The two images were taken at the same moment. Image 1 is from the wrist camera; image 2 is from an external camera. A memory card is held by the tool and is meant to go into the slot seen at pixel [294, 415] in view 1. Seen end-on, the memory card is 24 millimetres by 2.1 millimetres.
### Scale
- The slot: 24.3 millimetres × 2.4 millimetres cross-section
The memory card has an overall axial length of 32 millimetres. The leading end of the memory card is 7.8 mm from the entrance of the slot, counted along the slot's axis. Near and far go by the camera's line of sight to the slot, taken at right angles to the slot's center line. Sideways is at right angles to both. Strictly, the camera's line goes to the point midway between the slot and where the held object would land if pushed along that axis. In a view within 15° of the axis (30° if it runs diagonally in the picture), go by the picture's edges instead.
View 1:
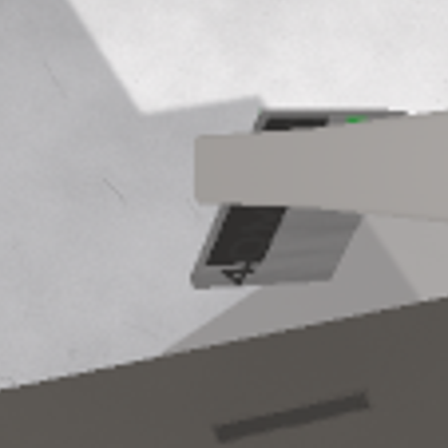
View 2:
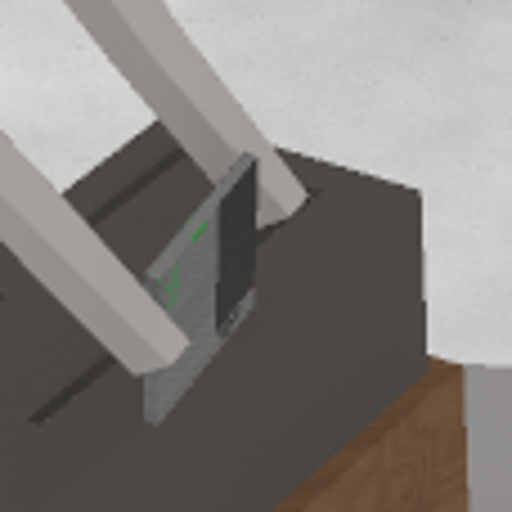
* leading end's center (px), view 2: [199, 363]
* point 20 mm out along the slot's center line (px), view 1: [326, 357]
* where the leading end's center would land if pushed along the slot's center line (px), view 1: [250, 305]
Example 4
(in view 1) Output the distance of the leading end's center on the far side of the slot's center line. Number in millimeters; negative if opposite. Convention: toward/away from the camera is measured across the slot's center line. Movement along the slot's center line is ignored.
13.8
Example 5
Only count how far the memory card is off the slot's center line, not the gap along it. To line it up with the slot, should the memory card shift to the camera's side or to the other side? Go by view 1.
the camera's side
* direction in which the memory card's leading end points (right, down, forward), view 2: [-0.08, 0.52, 0.85]
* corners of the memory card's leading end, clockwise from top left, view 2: [240, 300], [253, 307], [157, 427], [144, 420]
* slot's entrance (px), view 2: [85, 375]
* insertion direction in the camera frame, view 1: [-0.15, 0.49, 0.86]
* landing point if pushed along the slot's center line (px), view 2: [203, 411]
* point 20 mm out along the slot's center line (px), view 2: [73, 250]
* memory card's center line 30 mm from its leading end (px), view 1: [334, 124]
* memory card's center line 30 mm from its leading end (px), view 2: [202, 223]
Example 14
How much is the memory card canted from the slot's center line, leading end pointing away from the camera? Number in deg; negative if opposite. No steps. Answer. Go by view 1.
-21
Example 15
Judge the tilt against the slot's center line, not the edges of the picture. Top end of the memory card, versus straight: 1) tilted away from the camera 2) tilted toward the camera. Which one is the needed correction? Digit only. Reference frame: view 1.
2
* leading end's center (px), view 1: [260, 281]
